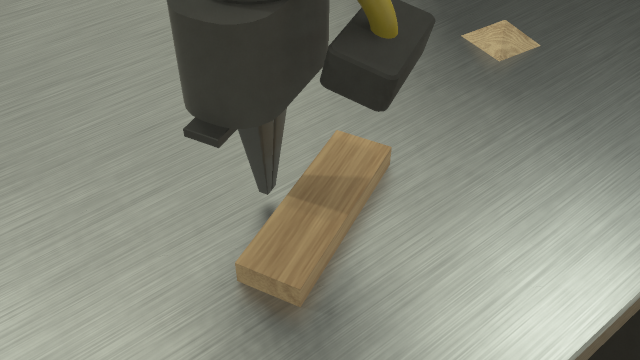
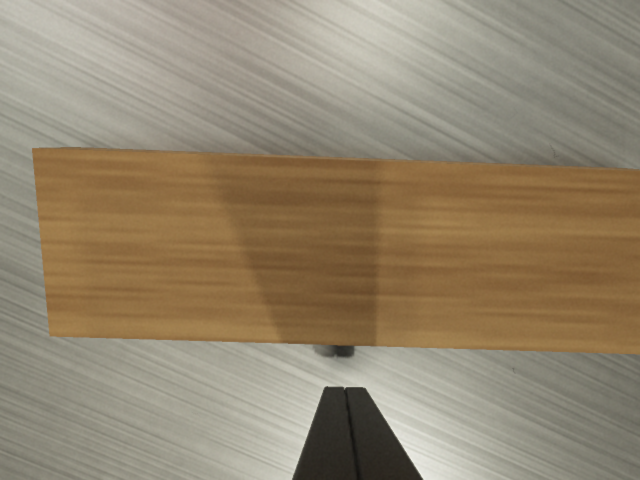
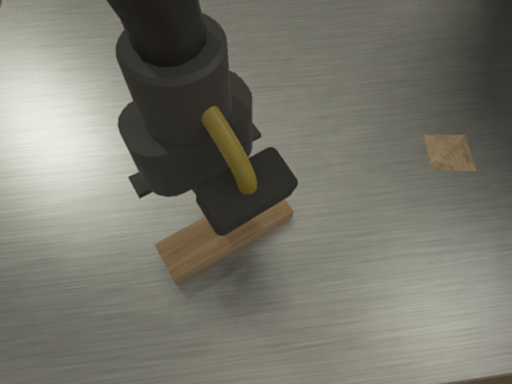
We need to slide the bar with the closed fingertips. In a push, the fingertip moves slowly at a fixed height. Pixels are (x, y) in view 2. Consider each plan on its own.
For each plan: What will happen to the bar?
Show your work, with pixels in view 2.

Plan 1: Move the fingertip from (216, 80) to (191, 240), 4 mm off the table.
Center of mass: (350, 248)
Looking along the push, its line passes 39 mm right of the center of mass.
Pushing on the right turns it counterclockwise.
Answer: It slides, and turns counterclockwise by about 20° (seen from above).

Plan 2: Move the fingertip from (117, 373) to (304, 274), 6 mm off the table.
Center of mass: (350, 248)
Looking along the push, its line passes 1 mm right of the center of mass.
The fingertip meets that side 59° from head-on, so it slides along it, and the force ends up left of the center of mass.
That turns it clockwise.
Answer: It slides, and turns clockwise by about 10° (seen from above).

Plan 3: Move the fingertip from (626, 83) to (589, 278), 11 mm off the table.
Center of mass: (350, 248)
Looking along the push, its line passes 58 mm left of the center of mass.
Pushing on the left turns it clockwise.
Answer: It slides, and turns clockwise by about 20° (seen from above).

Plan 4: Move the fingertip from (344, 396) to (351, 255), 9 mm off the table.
Center of mass: (350, 248)
The line of the push goes through the center of mass.
That leaves almost no lever to turn it.
Answer: It slides along with almost no turn.
